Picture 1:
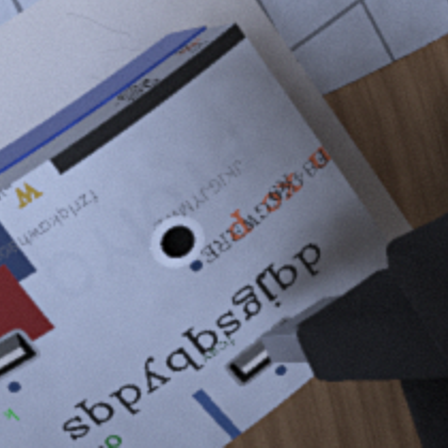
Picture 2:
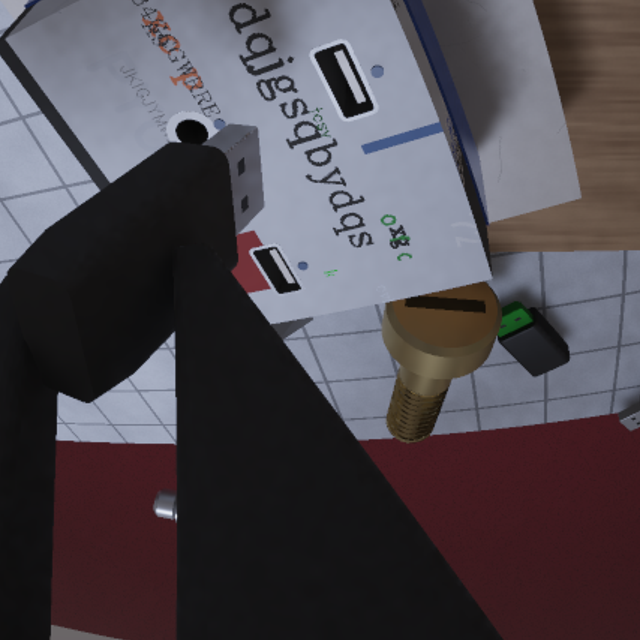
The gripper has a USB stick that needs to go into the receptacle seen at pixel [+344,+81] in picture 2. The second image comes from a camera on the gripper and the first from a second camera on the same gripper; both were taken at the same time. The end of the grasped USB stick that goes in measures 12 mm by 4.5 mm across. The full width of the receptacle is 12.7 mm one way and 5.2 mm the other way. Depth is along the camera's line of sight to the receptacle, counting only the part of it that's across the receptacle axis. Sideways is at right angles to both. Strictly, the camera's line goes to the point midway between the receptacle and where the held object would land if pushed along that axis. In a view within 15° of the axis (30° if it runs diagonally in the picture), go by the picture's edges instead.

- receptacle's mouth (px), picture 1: (265, 351)
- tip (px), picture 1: (298, 329)
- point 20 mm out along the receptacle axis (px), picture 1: (322, 393)
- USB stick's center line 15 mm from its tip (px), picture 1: (366, 322)
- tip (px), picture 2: (247, 165)
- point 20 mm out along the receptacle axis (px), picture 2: (338, 162)
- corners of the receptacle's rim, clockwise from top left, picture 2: (312, 53), (344, 41), (375, 109), (345, 119)
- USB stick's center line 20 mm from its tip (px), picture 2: (168, 236)
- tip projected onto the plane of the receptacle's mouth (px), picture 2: (266, 89)
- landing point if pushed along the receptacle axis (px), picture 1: (244, 295)

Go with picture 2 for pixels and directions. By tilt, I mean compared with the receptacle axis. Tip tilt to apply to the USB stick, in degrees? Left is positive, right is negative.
+19°

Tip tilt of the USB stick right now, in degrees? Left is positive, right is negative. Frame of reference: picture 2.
-19°

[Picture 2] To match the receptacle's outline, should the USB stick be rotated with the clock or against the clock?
against

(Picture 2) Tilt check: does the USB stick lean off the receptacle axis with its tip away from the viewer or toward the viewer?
away

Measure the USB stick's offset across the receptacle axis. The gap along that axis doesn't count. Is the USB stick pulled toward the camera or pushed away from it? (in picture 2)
pushed

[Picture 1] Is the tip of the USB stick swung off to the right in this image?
No.

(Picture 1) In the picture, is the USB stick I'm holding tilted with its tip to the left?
Yes
